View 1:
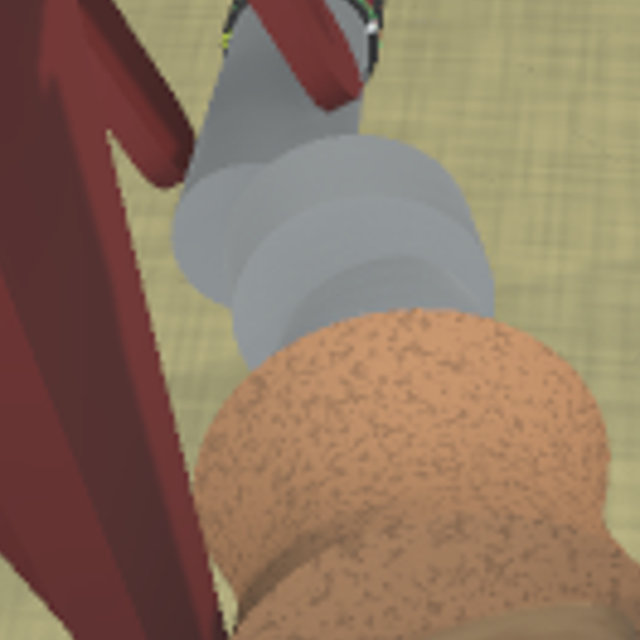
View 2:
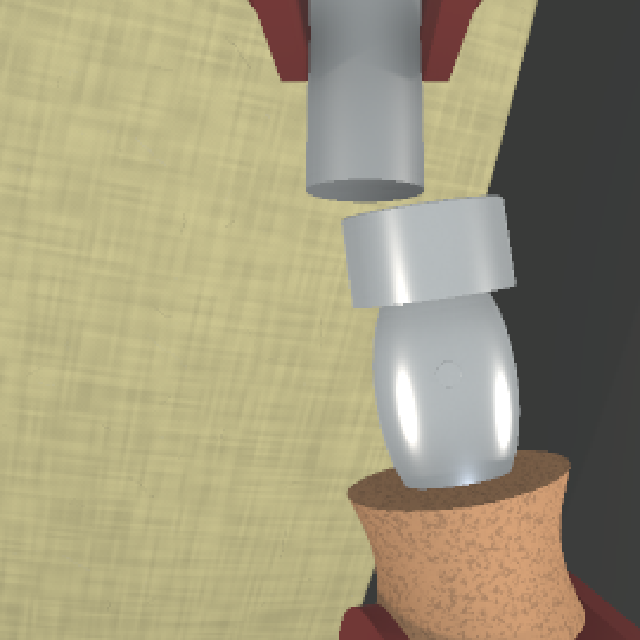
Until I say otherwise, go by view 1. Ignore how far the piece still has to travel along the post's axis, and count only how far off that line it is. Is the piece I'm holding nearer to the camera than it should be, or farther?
It's nearer than it should be.

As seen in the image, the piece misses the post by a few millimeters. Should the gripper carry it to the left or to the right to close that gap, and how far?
To the left, 11 mm

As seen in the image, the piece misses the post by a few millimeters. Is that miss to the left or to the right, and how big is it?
To the right, 11 mm

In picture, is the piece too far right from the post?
Yes

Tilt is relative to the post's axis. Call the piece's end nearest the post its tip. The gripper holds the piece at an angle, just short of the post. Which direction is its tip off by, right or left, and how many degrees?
Left, 9 degrees

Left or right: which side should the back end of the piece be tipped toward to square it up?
Left

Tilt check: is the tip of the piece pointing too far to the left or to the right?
left
